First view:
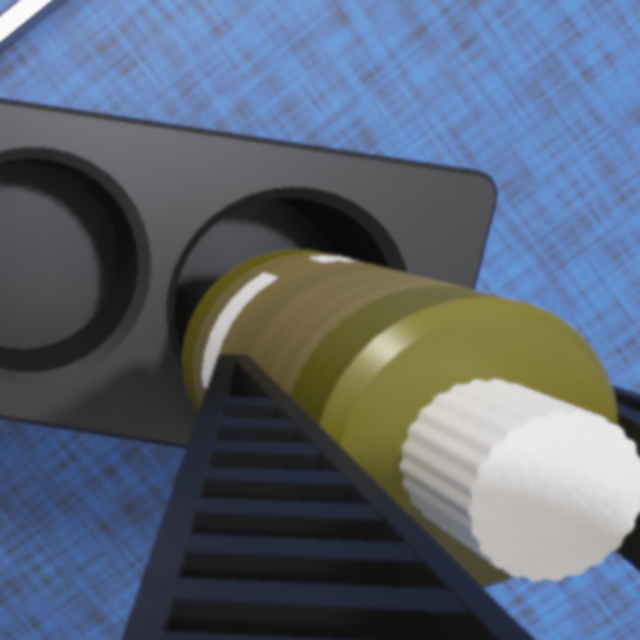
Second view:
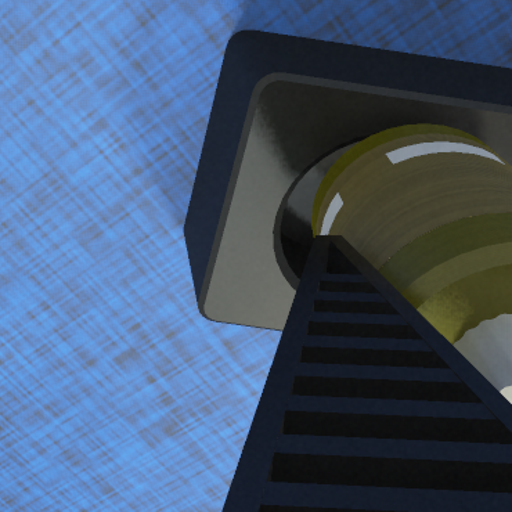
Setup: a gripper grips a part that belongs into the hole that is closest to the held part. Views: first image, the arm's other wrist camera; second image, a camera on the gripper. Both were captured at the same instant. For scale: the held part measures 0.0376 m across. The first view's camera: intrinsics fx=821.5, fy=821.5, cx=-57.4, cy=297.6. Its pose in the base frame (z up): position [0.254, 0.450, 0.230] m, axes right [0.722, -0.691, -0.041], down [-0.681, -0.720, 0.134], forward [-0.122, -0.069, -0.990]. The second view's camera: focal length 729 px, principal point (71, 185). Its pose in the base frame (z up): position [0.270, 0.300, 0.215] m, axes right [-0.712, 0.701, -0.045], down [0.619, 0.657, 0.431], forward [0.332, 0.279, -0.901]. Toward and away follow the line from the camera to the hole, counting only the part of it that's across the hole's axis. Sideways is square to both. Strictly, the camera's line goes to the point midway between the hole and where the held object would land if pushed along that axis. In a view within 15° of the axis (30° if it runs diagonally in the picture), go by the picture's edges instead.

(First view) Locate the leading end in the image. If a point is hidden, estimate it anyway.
(281, 351)
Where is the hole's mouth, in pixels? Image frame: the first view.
(287, 308)
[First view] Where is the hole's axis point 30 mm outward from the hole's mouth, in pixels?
(362, 337)
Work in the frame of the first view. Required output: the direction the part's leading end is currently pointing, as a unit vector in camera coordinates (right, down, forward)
[-0.05, -0.17, 0.98]
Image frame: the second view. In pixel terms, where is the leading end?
(406, 209)
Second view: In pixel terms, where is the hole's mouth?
(379, 229)
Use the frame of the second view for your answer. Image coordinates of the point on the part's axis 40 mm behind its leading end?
(483, 321)
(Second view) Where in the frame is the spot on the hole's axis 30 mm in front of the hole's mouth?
(437, 312)
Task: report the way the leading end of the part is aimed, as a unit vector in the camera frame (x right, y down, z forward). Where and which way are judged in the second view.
[0.13, -0.39, 0.91]
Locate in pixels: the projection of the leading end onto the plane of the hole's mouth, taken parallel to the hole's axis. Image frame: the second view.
(398, 198)
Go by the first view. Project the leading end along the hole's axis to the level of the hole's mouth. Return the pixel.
(271, 346)
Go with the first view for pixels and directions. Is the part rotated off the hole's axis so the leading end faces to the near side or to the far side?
Near side
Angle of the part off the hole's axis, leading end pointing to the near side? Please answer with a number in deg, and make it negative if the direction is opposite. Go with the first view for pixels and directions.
5.5
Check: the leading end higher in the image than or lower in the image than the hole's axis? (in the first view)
Lower
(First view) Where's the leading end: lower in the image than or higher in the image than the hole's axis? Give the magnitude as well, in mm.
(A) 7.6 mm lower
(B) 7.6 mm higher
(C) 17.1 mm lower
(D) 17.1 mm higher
A
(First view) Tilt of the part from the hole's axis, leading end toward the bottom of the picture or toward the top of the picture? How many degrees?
Up, 0.1°
